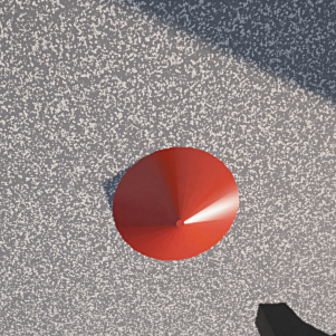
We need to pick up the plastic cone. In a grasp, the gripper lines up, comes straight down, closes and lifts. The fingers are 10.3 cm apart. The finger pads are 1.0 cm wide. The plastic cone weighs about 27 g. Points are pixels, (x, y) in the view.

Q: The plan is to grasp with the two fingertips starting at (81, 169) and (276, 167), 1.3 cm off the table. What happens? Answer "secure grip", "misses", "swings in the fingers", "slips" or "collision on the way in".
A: misses
